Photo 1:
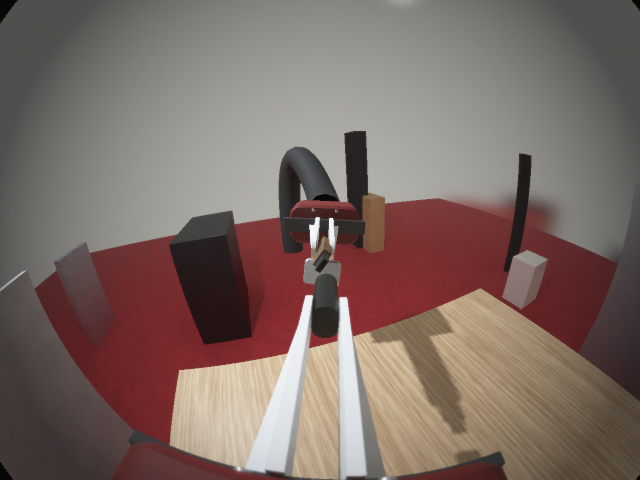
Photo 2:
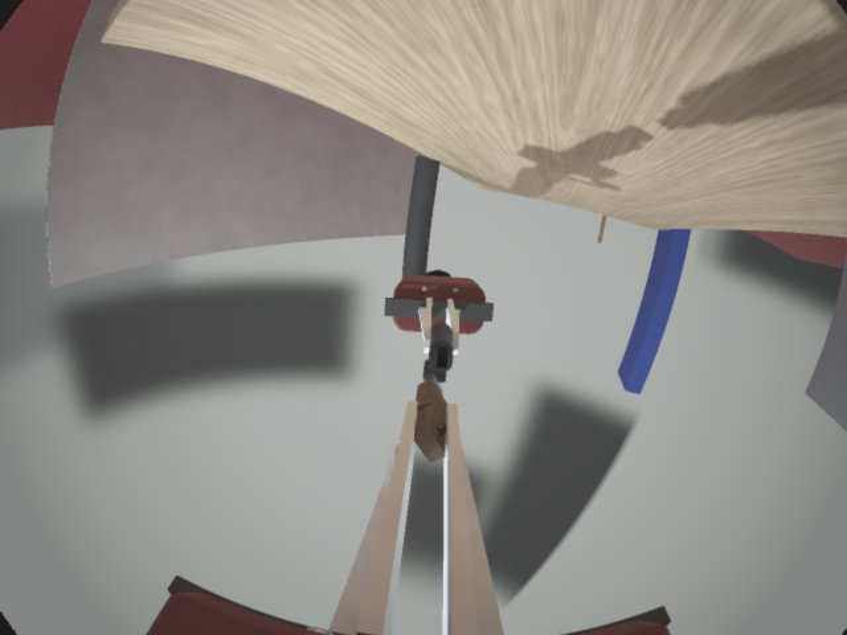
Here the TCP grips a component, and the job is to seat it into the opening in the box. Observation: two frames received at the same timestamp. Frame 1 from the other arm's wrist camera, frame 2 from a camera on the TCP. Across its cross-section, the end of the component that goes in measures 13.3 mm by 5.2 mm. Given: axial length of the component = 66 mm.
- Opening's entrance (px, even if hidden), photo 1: (327, 287)
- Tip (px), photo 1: (321, 266)
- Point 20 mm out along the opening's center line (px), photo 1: (327, 276)
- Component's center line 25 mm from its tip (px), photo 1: (322, 256)
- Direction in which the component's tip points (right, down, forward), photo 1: [-0.01, 0.29, -0.96]
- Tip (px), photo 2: (433, 382)
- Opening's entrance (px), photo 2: (442, 357)
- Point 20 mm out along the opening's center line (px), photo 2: (442, 369)
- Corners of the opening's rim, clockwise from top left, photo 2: (438, 346), (448, 347), (447, 368), (436, 367)
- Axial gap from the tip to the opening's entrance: 25.4 mm
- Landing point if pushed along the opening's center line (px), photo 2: (434, 366)
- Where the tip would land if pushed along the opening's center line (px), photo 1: (321, 278)

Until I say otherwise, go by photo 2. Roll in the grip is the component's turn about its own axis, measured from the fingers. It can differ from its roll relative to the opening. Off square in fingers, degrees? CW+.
-31.3°

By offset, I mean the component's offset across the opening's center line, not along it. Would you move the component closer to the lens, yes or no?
Yes

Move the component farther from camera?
No

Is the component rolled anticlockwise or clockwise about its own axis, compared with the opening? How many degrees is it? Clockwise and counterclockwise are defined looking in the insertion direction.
31.3° anticlockwise

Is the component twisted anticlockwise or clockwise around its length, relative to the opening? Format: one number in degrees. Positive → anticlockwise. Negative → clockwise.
31.3
